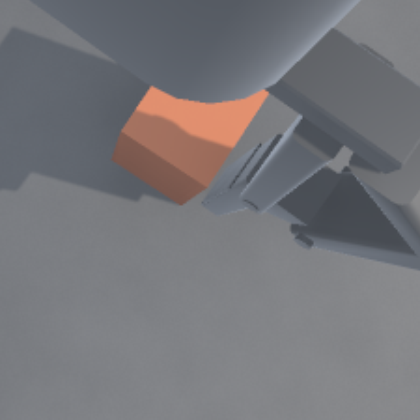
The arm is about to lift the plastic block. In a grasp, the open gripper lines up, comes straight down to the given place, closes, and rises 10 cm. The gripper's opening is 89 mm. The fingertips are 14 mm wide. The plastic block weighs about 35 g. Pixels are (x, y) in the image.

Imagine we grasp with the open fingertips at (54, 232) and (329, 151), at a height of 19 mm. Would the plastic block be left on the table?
Yes.
